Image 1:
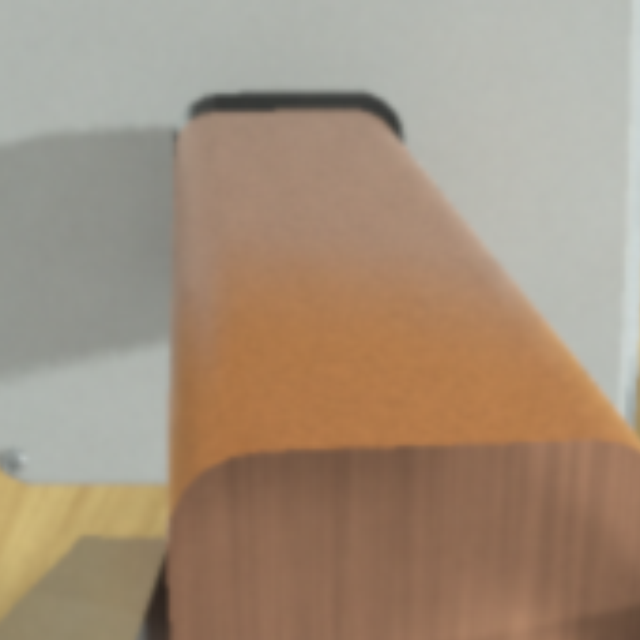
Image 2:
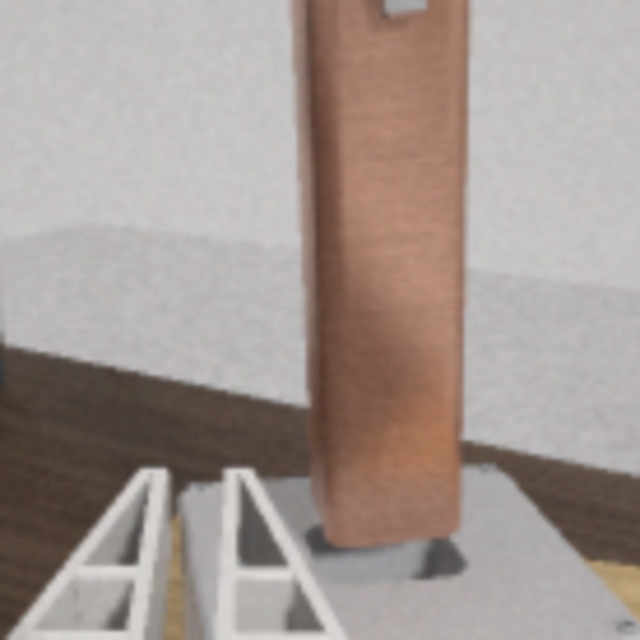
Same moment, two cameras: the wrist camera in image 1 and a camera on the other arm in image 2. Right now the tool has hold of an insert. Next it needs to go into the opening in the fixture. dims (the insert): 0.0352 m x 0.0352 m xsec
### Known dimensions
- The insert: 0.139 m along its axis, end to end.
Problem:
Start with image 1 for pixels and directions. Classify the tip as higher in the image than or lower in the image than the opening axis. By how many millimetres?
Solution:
0 mm
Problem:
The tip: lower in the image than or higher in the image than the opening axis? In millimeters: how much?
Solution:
0 mm
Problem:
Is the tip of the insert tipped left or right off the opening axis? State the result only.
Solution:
Left
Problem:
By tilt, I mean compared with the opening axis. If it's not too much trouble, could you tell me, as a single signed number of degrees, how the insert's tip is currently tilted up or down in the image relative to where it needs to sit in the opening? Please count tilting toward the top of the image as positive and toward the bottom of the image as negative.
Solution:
+3°
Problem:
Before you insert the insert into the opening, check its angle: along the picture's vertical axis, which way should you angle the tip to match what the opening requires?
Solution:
Down
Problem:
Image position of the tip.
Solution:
(285, 218)
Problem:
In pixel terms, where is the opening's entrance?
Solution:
(289, 205)
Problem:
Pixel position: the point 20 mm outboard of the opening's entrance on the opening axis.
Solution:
(281, 226)
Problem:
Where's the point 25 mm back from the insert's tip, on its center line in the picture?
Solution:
(297, 257)
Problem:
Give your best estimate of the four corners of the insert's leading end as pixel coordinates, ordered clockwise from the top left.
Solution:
(173, 113), (395, 110), (392, 318), (179, 324)
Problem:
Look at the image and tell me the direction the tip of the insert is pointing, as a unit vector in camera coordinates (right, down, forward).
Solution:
[-0.10, -0.41, 0.91]
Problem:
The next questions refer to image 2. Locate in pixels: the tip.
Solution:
(384, 507)
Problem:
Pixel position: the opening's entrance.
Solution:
(383, 549)
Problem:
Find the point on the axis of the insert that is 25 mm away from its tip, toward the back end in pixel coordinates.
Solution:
(382, 423)
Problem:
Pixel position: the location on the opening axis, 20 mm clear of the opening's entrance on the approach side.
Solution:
(384, 479)
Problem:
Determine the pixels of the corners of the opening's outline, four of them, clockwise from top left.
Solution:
(299, 525), (434, 515), (475, 575), (325, 587)
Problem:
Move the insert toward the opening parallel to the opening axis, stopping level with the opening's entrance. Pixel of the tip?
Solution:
(383, 549)
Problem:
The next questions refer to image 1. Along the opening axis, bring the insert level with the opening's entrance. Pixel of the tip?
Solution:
(289, 205)
